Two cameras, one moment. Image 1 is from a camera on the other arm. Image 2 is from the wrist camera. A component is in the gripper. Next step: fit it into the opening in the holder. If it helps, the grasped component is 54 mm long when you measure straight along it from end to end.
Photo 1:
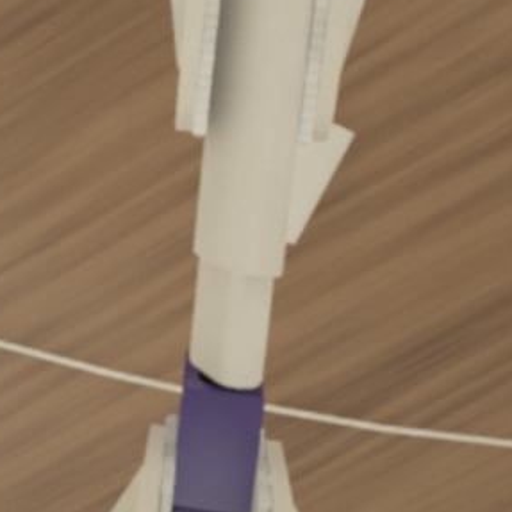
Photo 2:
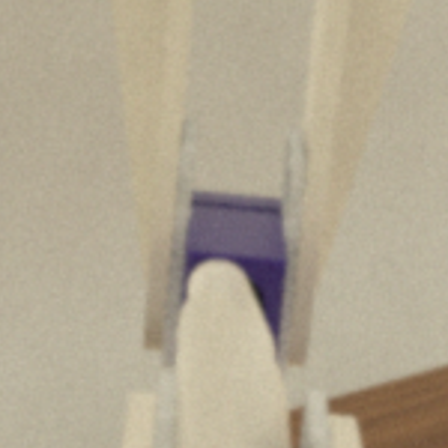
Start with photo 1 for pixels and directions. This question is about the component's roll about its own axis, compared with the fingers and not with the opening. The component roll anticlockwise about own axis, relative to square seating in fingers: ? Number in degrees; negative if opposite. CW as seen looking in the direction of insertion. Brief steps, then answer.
Across its tip, its midline runs from [204, 372] to [243, 371]
Square in the fingers, that would run from [202, 369] to [246, 374]
So it's rolled about 27° anticlockwise
Answer: +27
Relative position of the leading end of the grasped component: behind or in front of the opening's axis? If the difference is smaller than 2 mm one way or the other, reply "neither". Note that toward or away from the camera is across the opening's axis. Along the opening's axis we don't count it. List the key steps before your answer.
Photo 1: tip at [224, 371], opening at [223, 372]
Photo 2: tip at [231, 316], opening at [229, 335]
Let g be the gap along the axis, d the offset away from photo 1's camera, and s the offset to the right in photo 1
s ≈ 0.1 mm
In photo 1 it looks 0.1 mm out along the axis: 0.95 g + 0.31 d = 0.1
In photo 2 it looks -2.0 mm out along the axis: 0.36 g + 0.92 d - 0.13 s = -2.0
Solving: g = 0.9 mm, d = -2.5 mm
Answer: In front
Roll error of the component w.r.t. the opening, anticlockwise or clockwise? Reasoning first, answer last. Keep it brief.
Across its tip, its midline runs from [204, 372] to [243, 371]
Matched to the opening, that would run from [202, 369] to [246, 374]
So it's rolled about 27° anticlockwise
Answer: Anticlockwise
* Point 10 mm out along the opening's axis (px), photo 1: [231, 301]
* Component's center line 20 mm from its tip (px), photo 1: [239, 226]
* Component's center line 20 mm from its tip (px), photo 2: [233, 391]
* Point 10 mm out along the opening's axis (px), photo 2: [229, 371]
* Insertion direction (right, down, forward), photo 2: [0.19, -0.24, 0.95]
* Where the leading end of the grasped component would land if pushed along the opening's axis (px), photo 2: [231, 313]
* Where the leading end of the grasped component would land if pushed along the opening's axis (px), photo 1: [223, 377]
